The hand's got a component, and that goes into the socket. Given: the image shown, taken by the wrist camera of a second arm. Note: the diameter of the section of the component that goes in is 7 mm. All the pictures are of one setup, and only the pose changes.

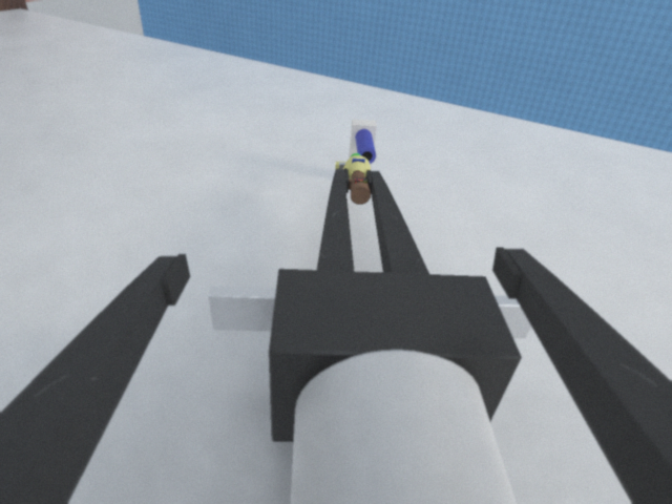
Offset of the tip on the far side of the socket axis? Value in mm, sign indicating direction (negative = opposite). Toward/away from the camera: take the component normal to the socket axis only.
-1.4
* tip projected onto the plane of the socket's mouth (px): [355, 156]
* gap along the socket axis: 2.1 mm

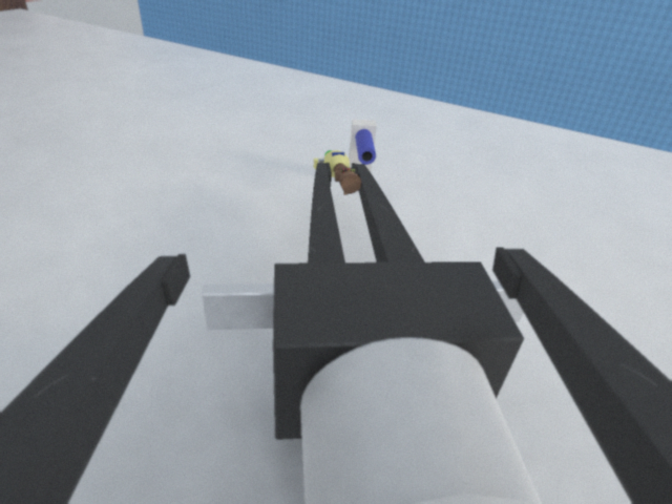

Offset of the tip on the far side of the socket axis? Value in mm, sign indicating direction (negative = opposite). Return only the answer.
-4.7
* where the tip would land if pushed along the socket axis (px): [329, 154]
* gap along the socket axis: 1.8 mm

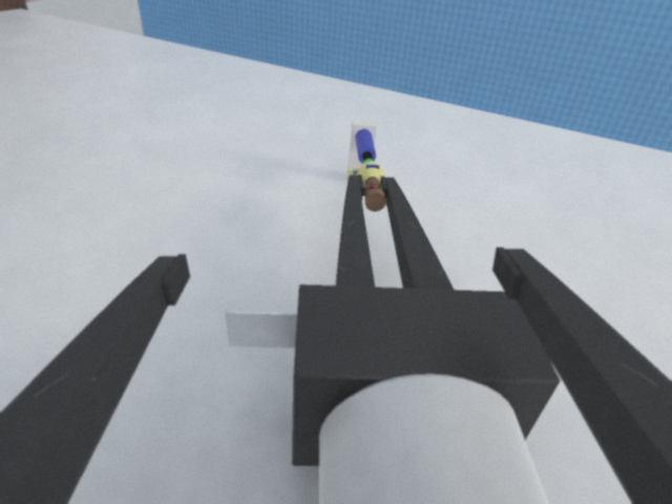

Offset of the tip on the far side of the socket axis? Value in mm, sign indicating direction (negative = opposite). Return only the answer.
0.0
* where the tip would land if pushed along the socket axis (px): [367, 156]
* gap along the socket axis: 11.1 mm

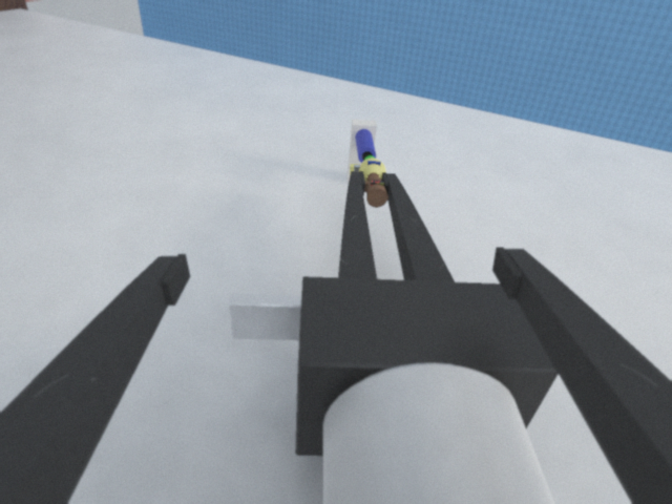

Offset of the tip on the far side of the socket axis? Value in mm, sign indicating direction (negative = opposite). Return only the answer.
-0.4
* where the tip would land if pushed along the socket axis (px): [368, 155]
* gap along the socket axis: 7.9 mm

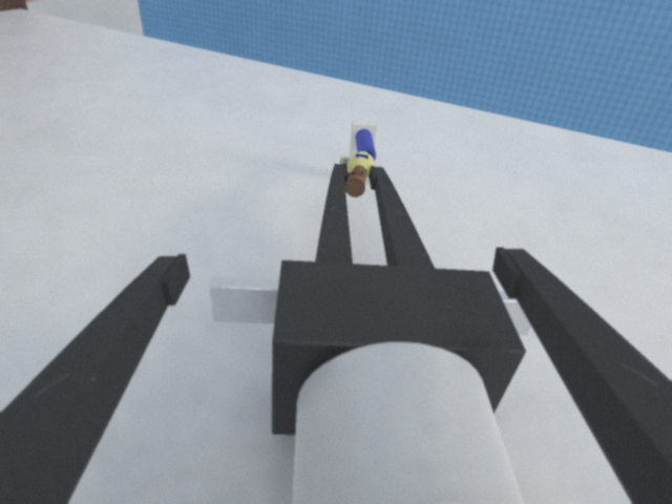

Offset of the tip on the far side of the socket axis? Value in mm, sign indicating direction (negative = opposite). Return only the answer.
-1.4
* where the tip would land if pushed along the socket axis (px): [363, 155]
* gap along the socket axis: 1.8 mm

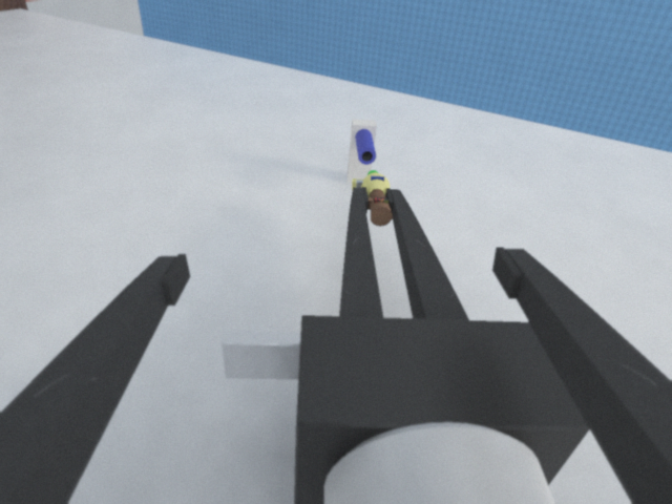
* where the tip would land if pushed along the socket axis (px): [369, 156]
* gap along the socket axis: 25.7 mm

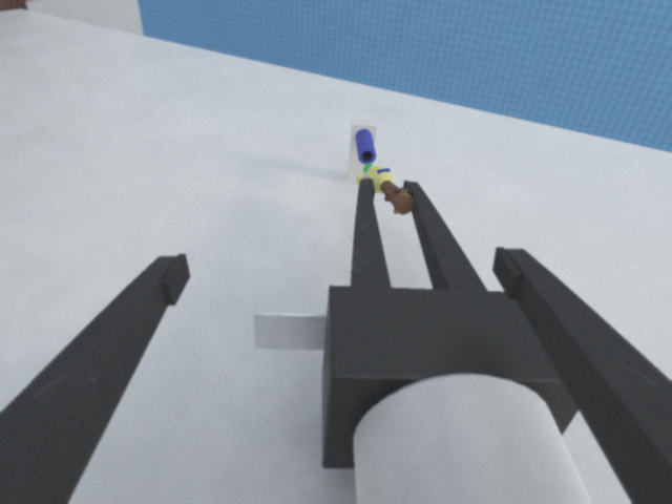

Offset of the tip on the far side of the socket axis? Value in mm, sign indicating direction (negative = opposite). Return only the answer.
1.5
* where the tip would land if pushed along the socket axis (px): [366, 158]
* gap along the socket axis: 13.6 mm

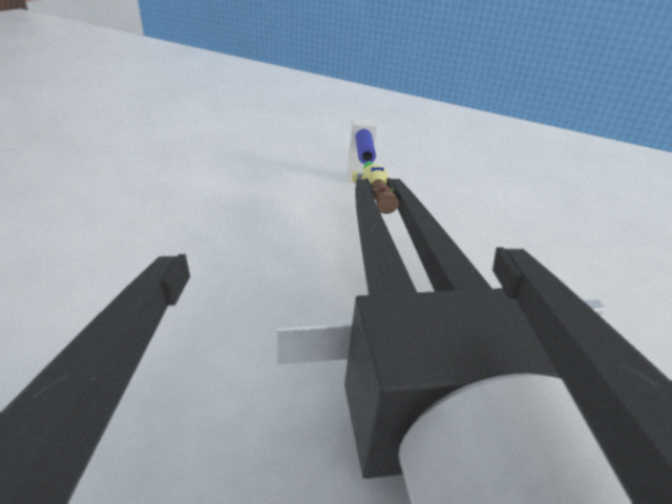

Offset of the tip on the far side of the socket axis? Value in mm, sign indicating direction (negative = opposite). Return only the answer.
1.4
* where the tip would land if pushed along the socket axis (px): [367, 158]
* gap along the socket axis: 11.8 mm
